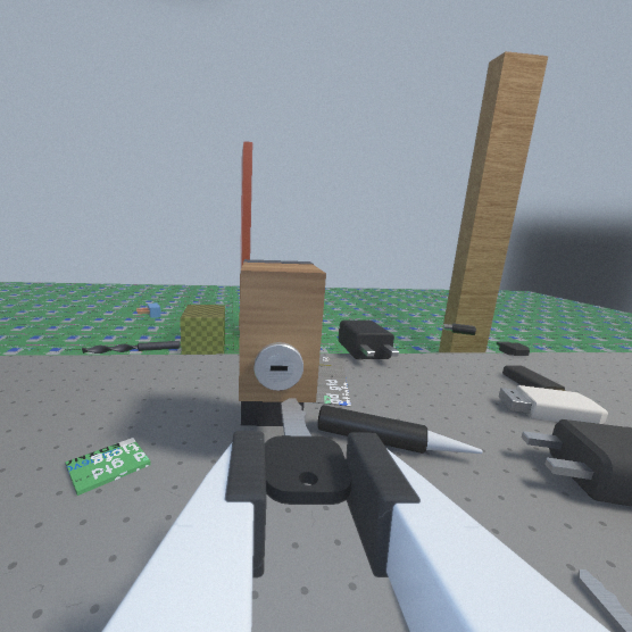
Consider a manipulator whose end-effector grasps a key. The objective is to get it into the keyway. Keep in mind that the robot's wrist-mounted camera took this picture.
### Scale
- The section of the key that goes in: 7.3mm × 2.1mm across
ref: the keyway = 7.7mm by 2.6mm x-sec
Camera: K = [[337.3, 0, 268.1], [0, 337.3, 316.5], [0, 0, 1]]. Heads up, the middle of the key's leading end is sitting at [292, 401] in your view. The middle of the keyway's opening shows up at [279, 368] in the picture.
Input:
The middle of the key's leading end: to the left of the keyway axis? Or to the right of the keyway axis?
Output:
right
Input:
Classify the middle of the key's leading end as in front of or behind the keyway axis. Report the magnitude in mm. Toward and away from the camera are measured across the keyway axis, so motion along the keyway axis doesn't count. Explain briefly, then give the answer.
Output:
Tip at [292, 401], keyway at [279, 368]
Gap along the axis ≈ 43.0 mm
Pushed straight in, it lands at [282, 352]
Its miss has a component of 15.0 px toward the viewer
Scale that way ≈ 2.13 px/mm
Offset = 15.0 / 2.13 = 7.0 mm
Final answer: 7.0 mm in front
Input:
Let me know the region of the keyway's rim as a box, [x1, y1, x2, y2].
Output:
[270, 365, 287, 371]
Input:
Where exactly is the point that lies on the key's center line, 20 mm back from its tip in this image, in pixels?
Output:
[299, 440]
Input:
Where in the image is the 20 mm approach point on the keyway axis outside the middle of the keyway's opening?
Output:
[282, 389]
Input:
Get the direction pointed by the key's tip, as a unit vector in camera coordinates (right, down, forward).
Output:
[-0.03, -0.25, 0.97]
